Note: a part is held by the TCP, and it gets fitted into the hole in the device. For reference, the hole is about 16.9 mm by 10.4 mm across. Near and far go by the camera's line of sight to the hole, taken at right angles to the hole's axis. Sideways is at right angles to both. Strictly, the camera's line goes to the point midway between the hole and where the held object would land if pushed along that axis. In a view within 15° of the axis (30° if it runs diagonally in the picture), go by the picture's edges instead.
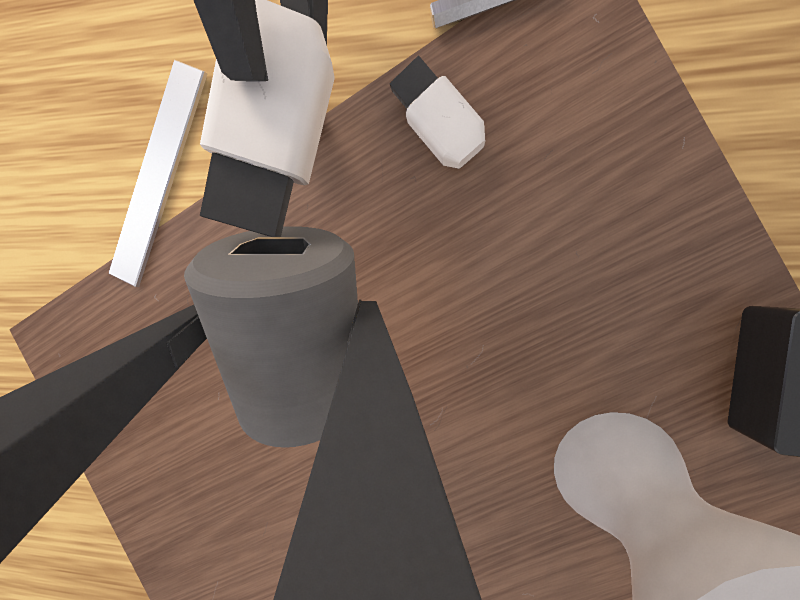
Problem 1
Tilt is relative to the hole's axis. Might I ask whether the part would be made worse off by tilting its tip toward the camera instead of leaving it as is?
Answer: Yes
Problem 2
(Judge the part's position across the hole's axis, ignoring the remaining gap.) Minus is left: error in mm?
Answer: -5.5 mm
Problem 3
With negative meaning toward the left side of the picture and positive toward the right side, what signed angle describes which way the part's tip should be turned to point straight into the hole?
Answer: +24°
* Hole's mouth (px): [273, 245]
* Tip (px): [245, 227]
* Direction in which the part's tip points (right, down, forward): [-0.29, 0.95, 0.15]
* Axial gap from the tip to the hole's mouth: 4.7 mm
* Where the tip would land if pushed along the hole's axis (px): [249, 246]
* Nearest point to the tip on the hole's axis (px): [270, 227]
